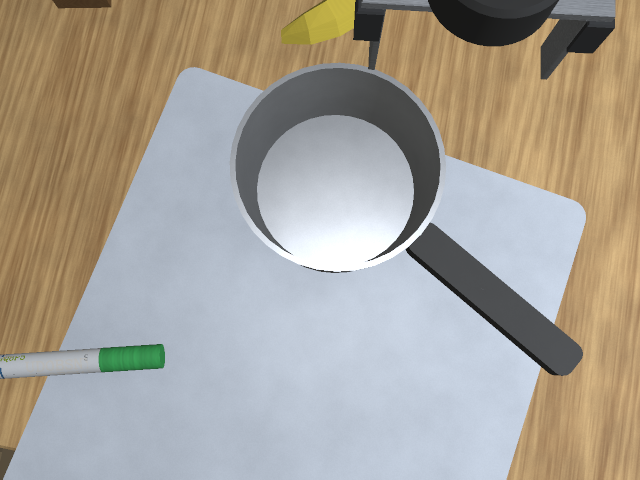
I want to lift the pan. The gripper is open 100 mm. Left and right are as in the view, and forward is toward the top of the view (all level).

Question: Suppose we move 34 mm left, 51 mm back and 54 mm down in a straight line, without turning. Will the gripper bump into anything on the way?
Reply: No.
